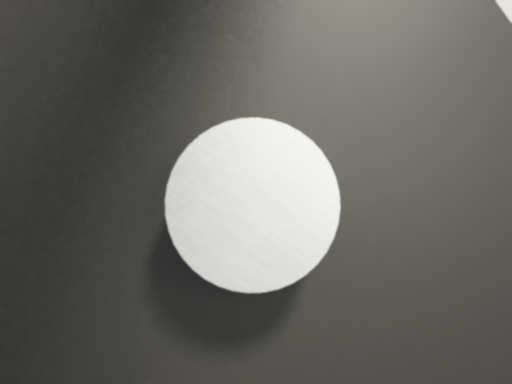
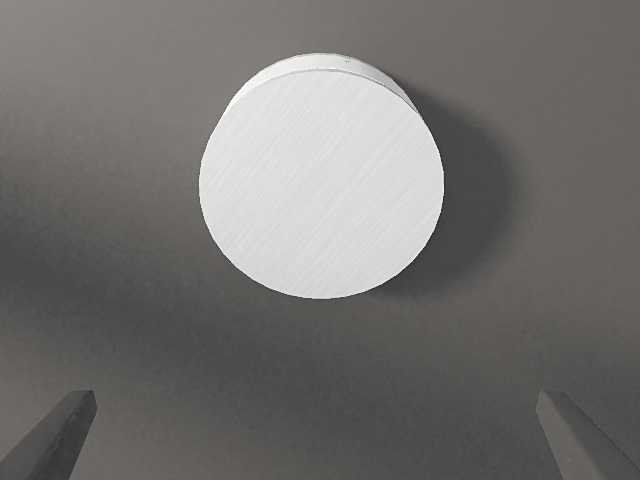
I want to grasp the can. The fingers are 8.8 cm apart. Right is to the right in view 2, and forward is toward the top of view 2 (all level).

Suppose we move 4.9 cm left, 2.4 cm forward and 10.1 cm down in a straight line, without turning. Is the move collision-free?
No
